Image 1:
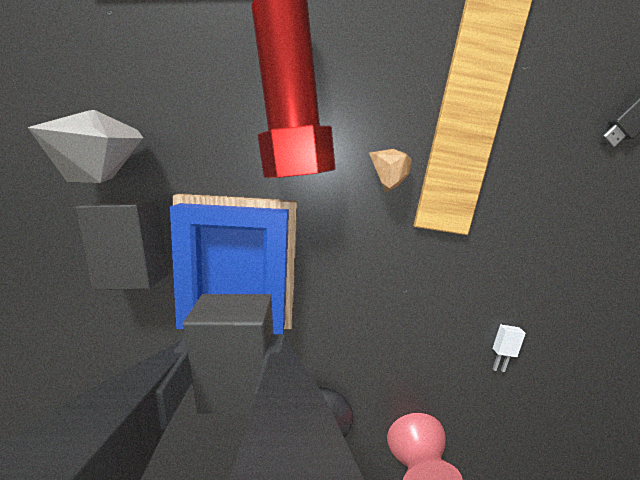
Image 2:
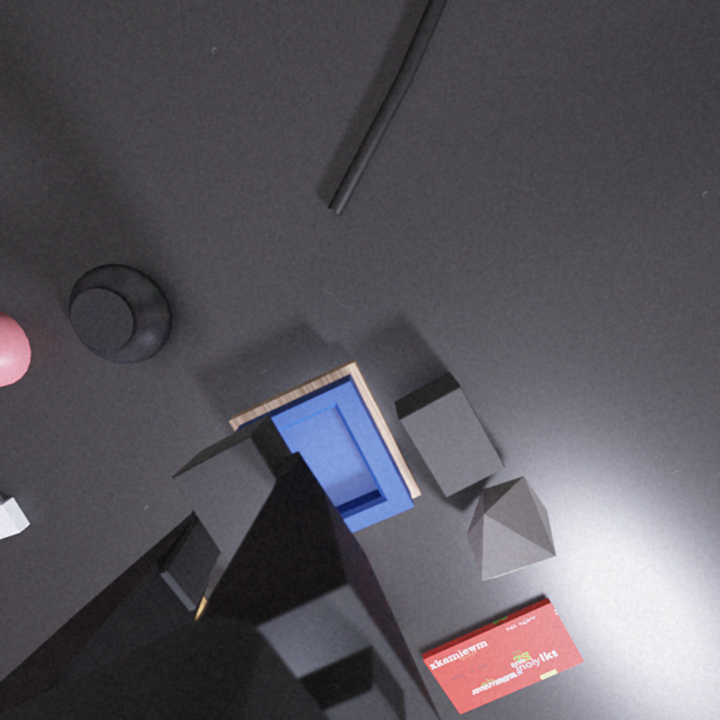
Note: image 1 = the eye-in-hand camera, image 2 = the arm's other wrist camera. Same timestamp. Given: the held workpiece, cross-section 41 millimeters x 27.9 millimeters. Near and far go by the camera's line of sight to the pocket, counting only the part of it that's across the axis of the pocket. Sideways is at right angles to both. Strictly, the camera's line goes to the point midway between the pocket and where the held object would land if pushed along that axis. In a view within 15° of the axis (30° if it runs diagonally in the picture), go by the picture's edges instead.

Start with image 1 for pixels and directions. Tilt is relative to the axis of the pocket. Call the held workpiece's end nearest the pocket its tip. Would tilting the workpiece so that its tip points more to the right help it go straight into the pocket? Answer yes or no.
yes
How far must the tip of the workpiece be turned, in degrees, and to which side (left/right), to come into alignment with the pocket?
3 degrees, right
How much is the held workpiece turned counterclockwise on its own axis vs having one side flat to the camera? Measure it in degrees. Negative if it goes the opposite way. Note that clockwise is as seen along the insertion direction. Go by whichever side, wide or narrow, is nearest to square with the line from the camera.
22
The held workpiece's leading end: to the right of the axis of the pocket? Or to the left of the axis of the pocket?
right
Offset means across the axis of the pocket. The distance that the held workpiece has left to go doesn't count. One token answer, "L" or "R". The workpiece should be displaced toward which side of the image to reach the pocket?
L
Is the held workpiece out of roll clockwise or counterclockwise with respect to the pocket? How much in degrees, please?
counterclockwise, 3°
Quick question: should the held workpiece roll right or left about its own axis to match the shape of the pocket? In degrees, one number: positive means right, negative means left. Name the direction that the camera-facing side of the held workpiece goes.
3
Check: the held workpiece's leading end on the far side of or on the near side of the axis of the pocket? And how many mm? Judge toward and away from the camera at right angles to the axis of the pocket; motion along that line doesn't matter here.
far side, 9.8 mm
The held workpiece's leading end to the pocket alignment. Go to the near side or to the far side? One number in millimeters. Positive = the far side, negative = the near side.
-9.8
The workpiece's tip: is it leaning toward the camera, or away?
toward
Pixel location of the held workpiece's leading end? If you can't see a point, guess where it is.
(241, 336)
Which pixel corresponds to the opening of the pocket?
(228, 275)
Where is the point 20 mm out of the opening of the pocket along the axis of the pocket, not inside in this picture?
(216, 291)
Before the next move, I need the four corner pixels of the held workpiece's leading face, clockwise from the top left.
(204, 294), (270, 294), (274, 374), (214, 374)
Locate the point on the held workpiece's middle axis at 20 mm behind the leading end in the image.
(228, 369)
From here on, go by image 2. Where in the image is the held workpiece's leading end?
(265, 481)
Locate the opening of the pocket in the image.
(324, 470)
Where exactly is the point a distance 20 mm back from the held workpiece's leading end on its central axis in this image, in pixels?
(247, 511)
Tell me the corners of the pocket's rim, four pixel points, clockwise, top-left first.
(263, 440), (334, 408), (382, 498), (314, 527)
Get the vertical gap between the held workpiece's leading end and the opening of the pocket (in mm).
26.1 mm
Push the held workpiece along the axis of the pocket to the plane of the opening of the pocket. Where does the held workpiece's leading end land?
(279, 447)
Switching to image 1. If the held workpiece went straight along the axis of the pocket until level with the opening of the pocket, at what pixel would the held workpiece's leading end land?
(252, 309)
